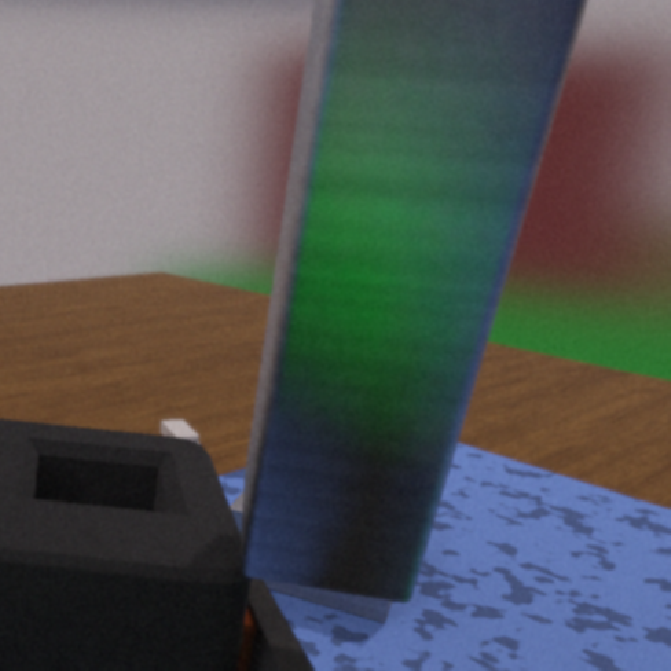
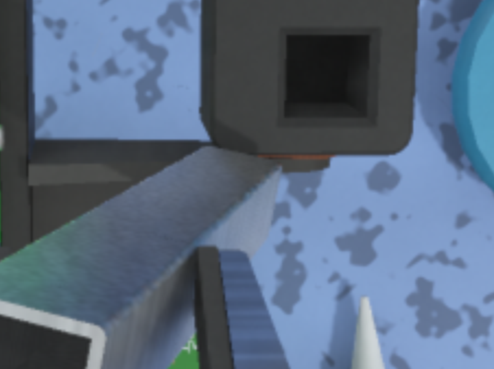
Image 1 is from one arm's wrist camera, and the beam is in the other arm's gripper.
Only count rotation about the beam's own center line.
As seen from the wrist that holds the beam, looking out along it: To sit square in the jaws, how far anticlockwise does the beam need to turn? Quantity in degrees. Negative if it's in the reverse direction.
11
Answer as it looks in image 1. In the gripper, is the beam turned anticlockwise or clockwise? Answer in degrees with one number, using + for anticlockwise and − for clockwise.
-11
